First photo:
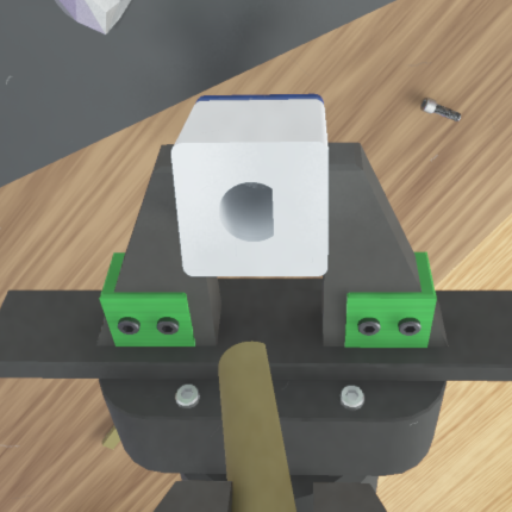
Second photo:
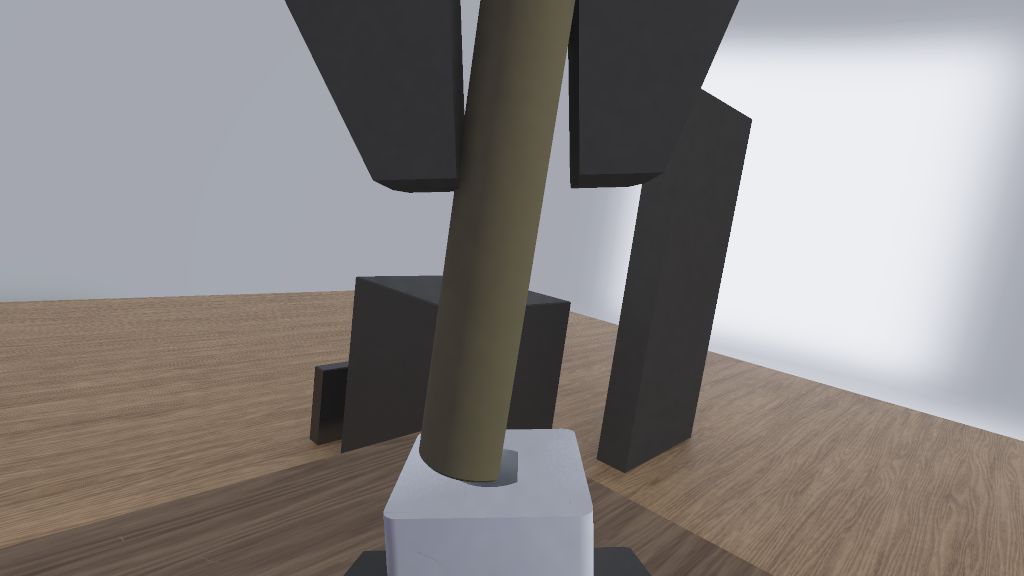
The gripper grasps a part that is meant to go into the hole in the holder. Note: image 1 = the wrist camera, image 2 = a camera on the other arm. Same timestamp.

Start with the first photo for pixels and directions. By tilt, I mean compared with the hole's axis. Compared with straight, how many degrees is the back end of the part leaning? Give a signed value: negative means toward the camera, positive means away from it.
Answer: -2°
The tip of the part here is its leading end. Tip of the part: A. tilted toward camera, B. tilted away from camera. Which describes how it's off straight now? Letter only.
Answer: B
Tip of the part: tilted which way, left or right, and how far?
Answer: 10° to the left
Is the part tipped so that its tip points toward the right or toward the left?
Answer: Its tip points toward the left.
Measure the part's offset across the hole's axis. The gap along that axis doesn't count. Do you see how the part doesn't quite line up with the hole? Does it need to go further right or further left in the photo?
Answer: It needs to go further left.
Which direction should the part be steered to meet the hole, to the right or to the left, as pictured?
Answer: It should be steered to the left.
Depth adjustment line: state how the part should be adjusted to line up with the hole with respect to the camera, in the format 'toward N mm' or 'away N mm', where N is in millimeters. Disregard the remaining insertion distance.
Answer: toward 19.4 mm
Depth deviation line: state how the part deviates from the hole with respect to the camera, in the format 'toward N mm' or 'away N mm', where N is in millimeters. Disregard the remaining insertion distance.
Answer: away 19.4 mm
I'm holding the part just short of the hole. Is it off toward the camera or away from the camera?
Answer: It's off away from the camera.
